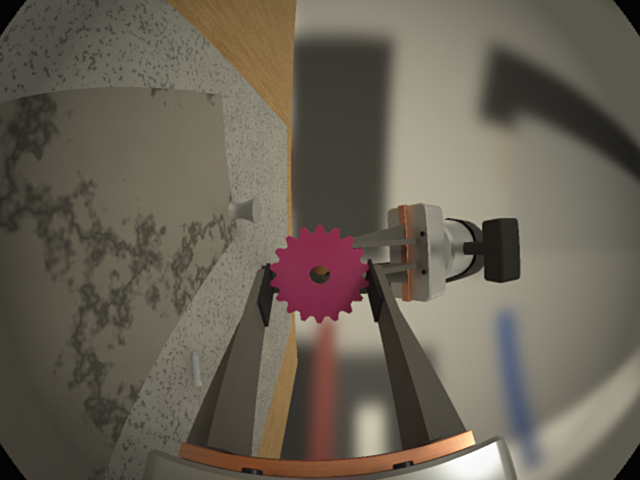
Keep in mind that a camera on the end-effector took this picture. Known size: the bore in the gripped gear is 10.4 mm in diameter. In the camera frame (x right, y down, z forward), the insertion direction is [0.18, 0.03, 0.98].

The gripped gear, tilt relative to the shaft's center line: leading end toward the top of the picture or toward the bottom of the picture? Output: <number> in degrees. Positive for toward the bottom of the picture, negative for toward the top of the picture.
-2
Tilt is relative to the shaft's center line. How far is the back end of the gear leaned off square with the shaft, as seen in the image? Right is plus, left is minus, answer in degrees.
11°
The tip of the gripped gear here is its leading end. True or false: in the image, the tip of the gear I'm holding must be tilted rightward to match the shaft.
True
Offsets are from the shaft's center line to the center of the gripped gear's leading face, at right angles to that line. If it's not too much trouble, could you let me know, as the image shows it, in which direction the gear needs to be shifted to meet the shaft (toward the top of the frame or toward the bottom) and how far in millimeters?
Toward the top of the frame, 4 mm
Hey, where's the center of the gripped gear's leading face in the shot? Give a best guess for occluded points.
(319, 273)
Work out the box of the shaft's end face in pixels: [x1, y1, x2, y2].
[312, 256, 329, 274]
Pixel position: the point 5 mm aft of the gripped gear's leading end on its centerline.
(319, 275)
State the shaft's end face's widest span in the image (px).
18 px
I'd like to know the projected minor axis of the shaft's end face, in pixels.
18 px
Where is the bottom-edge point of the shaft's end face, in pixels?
(320, 274)
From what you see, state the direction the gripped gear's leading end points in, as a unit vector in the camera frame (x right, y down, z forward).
[-0.01, -0.01, 1.00]
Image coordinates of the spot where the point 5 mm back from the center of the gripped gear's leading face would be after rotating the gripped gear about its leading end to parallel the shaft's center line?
(317, 274)
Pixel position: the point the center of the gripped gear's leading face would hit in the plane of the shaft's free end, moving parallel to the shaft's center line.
(321, 272)
